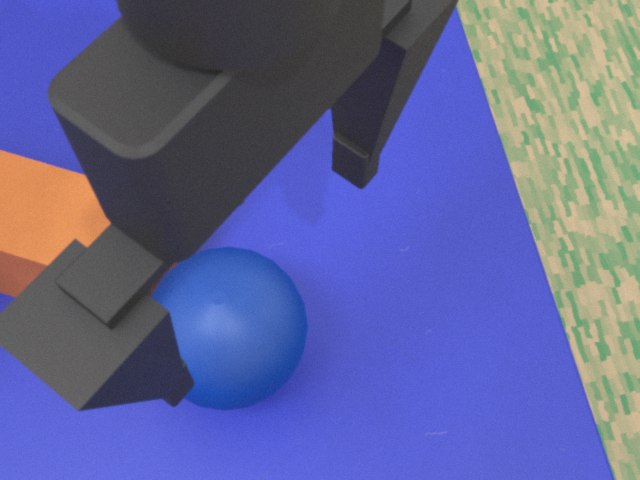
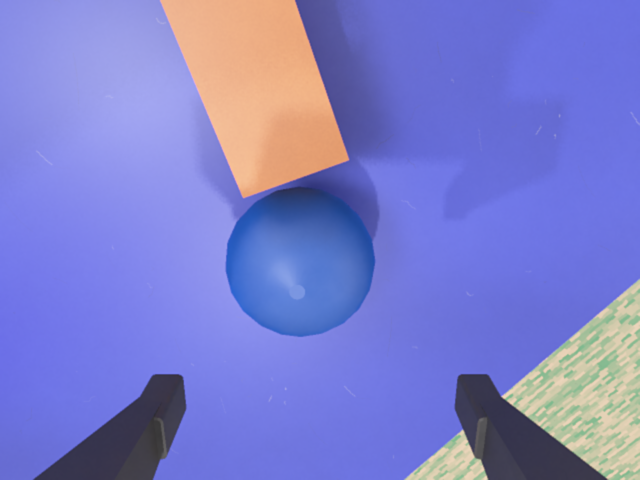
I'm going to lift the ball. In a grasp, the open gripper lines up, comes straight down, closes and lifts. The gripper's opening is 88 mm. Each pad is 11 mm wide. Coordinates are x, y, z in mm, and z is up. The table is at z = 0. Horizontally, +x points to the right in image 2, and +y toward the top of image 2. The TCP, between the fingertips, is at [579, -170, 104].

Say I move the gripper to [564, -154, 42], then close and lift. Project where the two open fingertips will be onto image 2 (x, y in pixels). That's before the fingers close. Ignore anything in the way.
[187, 276] and [388, 276]

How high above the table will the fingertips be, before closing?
42 mm

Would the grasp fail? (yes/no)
no

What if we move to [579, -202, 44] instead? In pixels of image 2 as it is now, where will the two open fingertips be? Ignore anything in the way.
[226, 371] and [414, 371]

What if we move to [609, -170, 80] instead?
[284, 355] and [520, 355]

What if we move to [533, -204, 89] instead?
[82, 445] and [315, 445]
